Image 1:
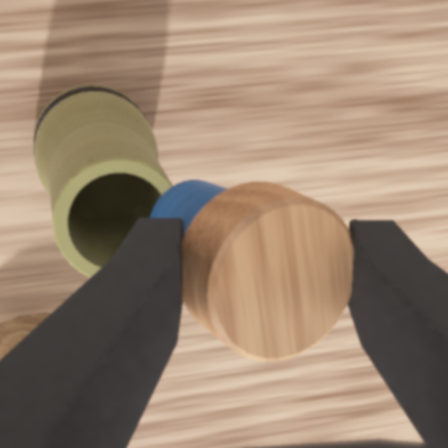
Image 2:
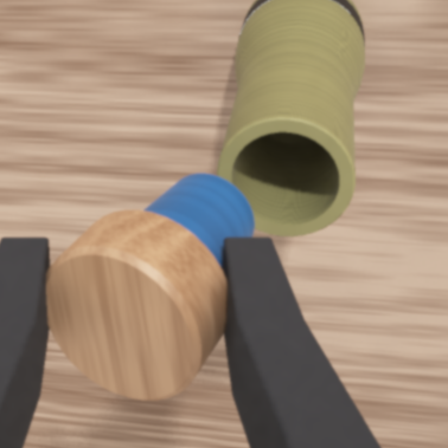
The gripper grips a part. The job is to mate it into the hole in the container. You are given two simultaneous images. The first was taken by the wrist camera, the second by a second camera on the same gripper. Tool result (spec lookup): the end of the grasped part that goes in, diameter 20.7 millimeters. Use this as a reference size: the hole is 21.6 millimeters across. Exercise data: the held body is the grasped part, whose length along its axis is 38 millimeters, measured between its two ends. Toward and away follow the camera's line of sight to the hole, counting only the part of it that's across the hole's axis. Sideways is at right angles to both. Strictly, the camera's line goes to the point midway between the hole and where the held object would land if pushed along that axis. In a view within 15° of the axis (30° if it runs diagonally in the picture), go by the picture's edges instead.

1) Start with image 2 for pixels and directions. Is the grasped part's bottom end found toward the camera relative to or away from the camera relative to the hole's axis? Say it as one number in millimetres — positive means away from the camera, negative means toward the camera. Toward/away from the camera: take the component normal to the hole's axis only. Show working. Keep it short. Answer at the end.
Image 2: tip at [210, 215], hole at [284, 179]
Image 1: tip at [190, 223], hole at [118, 222]
Let g be the gap along the axis, d the offset away from image 2's camera, and s the offset to the right in image 2
s ≈ -13.0 mm
In image 2 it looks 8.7 mm out along the axis: 0.49 g + 0.87 d + 0.06 s = 8.7
In image 1 it looks 4.7 mm out along the axis: 0.3 g - 0.89 d - 0.36 s = 4.7
Solving: g = 12.1 mm, d = 4.1 mm
So: +4.1
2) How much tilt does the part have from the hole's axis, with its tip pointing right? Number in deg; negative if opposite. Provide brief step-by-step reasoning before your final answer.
Tip at [210, 215]
30 mm back along its center line: [139, 300]
If it were straight, that would be at [186, 311]
The difference has a component of 48.7 px left
At about 6.06 px/mm, that's 48.7 / 6.06 = 8.0 mm
Its back end leans asin(8.0 / 30) = 15° that way, so its tip points right
So: +15
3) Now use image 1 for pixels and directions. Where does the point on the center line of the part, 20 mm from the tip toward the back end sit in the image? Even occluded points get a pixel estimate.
[237, 251]
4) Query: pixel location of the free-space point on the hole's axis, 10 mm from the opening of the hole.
[123, 236]
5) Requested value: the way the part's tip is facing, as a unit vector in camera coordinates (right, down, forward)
[-0.45, -0.30, 0.84]
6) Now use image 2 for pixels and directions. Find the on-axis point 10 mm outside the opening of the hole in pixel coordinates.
[281, 205]
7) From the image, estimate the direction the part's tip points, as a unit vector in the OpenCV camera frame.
[0.46, -0.38, 0.80]
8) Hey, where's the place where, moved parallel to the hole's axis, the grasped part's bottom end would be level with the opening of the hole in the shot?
[218, 184]
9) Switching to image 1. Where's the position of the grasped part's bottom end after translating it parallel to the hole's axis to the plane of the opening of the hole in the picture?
[181, 207]
